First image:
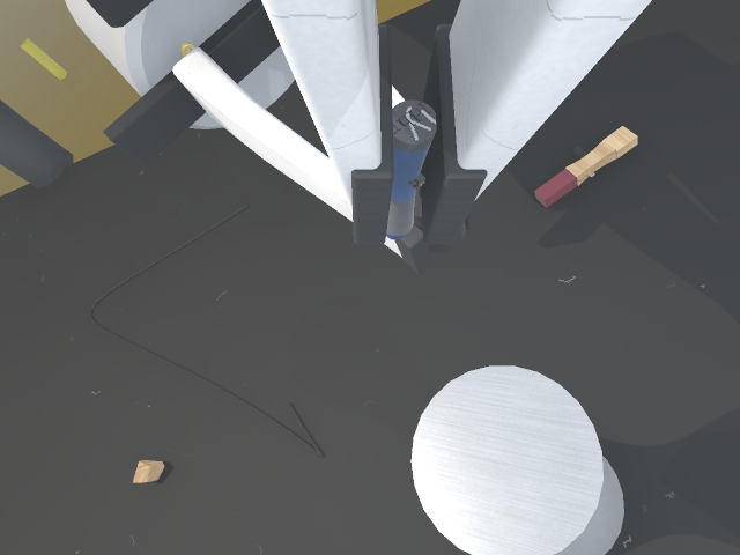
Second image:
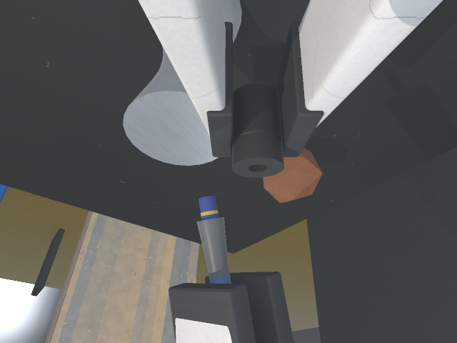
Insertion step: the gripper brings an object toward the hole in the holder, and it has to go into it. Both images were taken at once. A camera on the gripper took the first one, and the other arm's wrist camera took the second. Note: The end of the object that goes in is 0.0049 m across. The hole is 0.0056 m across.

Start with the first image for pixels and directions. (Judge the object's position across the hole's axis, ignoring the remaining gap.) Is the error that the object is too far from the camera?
No
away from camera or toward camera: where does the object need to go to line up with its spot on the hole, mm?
away from camera, 10.3 mm
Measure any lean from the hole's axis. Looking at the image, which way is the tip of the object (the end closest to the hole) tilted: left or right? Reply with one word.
left
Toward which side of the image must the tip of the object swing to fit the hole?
Right
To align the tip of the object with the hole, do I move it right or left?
right
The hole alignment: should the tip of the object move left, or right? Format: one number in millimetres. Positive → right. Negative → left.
11.4
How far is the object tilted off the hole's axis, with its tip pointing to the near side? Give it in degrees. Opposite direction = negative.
-7
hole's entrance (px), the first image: [429, 192]
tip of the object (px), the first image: [394, 231]
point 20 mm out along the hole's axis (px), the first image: [416, 149]
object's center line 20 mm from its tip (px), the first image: [400, 193]
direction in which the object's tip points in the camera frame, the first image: [-0.02, 0.29, 0.96]
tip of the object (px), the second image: [206, 197]
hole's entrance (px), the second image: [258, 168]
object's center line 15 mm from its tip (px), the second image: [215, 249]
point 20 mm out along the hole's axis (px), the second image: [260, 239]
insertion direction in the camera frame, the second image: [0.00, -0.93, 0.38]
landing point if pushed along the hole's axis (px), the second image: [207, 174]
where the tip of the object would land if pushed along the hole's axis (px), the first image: [400, 242]
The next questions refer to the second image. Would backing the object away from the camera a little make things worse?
Yes
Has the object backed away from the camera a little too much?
Yes
